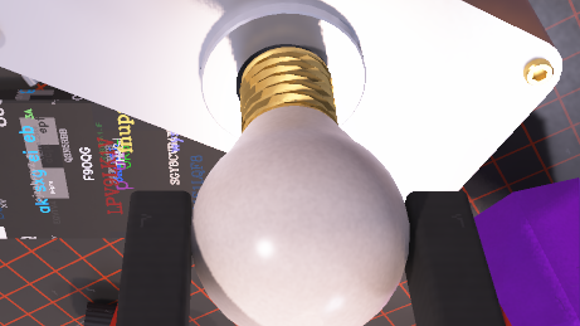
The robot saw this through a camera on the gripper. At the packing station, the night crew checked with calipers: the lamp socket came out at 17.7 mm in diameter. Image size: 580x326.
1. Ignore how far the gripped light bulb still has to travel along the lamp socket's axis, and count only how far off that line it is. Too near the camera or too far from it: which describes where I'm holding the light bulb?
Too near the camera.

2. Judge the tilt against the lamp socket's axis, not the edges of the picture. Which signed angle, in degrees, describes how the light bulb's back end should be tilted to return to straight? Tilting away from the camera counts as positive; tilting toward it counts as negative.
-3°

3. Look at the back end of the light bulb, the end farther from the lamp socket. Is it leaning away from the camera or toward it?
Away

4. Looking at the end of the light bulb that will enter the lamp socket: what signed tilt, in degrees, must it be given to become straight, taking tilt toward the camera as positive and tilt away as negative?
-3°
